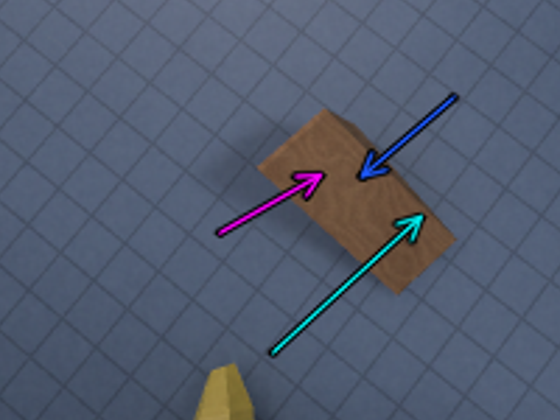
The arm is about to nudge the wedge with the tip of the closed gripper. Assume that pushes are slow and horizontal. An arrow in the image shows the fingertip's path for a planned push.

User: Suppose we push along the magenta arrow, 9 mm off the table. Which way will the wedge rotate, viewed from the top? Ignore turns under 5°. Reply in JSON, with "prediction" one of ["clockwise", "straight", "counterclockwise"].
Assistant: {"prediction": "clockwise"}

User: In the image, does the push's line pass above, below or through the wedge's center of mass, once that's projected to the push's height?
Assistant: Above it

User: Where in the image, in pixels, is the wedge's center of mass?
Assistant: (351, 188)

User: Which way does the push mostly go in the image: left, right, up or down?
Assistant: right
